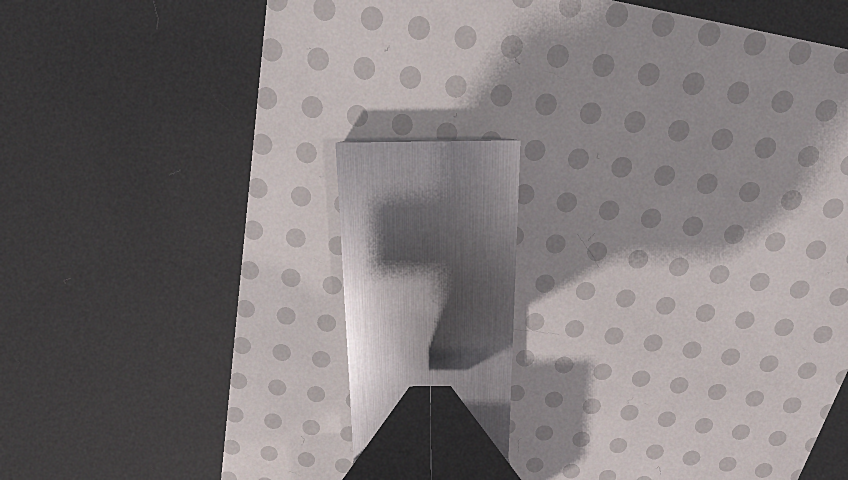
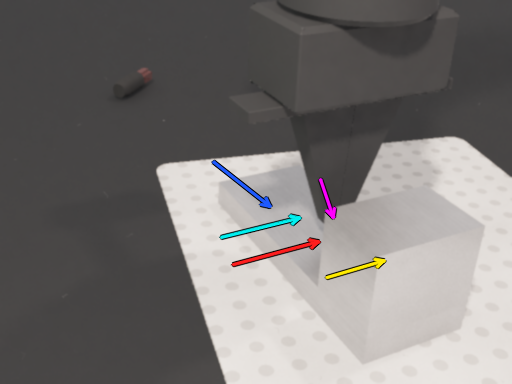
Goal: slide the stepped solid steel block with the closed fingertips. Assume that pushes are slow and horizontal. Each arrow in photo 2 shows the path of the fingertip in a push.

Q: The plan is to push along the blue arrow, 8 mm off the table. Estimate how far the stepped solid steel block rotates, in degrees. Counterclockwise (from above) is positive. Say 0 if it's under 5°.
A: 0

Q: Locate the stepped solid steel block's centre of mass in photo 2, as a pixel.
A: (353, 250)
